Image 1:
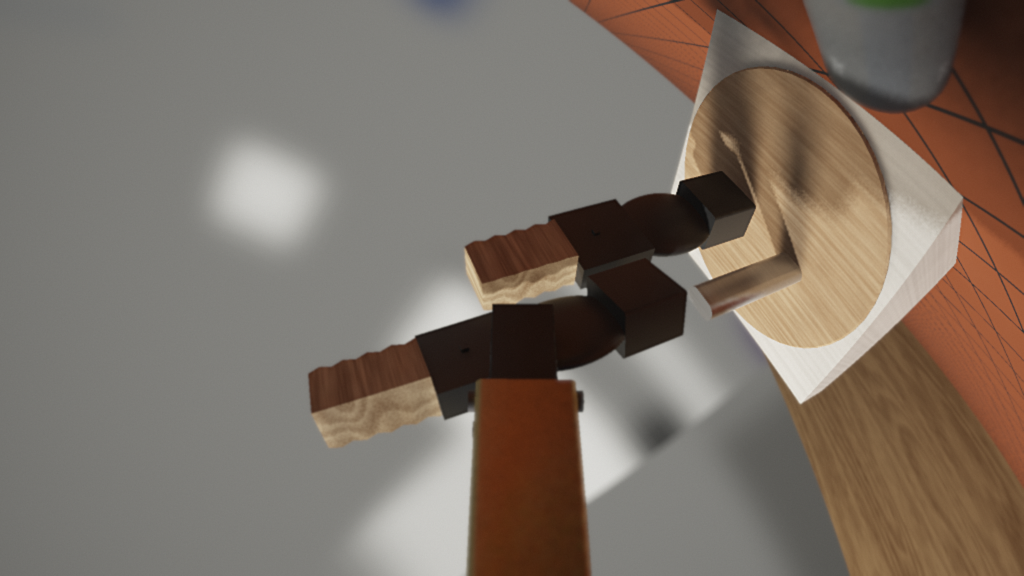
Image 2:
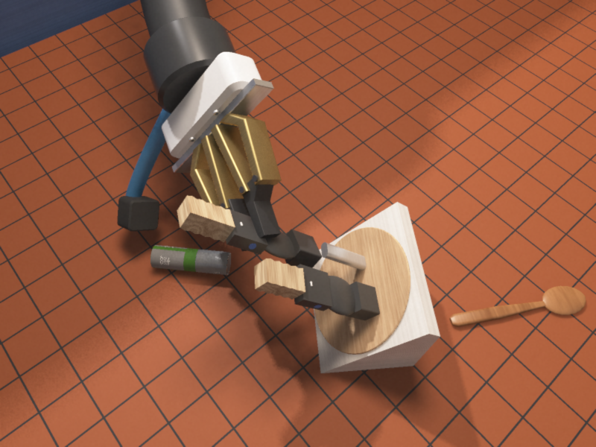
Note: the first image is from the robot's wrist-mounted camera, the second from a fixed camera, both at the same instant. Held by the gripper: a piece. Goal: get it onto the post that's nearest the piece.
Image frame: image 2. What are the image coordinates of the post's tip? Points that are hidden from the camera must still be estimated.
[324, 249]
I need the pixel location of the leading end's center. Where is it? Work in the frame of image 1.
[664, 295]
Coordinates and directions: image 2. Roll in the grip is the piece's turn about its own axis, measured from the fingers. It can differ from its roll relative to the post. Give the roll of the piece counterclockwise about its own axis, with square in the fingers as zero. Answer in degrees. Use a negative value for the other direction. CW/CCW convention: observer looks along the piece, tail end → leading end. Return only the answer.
19
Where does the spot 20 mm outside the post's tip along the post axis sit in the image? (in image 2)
[305, 243]
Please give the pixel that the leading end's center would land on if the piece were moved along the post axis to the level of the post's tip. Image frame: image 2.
[322, 257]
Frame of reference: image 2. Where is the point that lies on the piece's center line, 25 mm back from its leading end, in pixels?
[285, 245]
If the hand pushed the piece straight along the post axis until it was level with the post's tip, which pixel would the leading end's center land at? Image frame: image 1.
[693, 285]
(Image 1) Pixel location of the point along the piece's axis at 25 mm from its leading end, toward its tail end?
[594, 320]
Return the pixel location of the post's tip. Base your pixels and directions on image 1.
[699, 303]
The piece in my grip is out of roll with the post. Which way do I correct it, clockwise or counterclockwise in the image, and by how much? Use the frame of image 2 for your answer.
Clockwise, by 19°.
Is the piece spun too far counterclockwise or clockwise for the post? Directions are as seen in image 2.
Counterclockwise
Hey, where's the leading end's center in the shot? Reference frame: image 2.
[311, 253]
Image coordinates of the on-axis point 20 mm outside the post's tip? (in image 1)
[648, 322]
